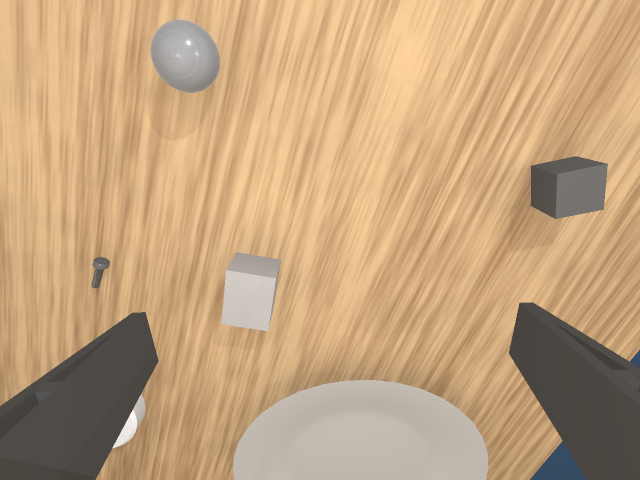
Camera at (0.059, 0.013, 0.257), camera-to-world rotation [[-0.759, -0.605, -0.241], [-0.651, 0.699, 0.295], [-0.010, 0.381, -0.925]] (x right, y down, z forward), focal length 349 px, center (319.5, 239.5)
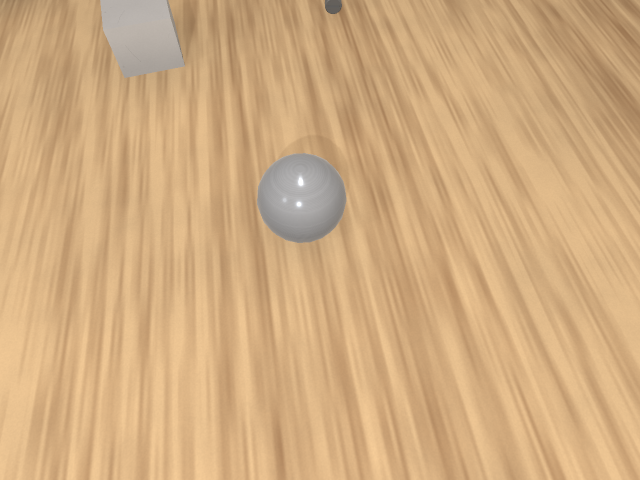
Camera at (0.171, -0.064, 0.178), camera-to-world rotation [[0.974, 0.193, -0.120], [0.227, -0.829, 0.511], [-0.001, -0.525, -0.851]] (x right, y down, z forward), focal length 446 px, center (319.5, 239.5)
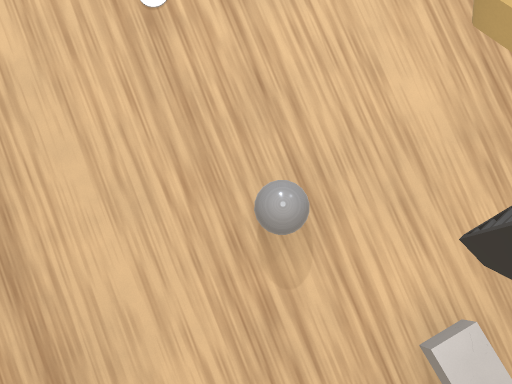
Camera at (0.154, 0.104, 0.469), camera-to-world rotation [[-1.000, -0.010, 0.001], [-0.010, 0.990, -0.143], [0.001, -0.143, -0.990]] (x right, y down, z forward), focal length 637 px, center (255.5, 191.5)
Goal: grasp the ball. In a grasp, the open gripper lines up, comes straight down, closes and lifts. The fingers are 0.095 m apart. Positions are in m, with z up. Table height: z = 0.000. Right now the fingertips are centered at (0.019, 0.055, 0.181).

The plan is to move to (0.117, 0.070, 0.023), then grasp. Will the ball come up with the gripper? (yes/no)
no
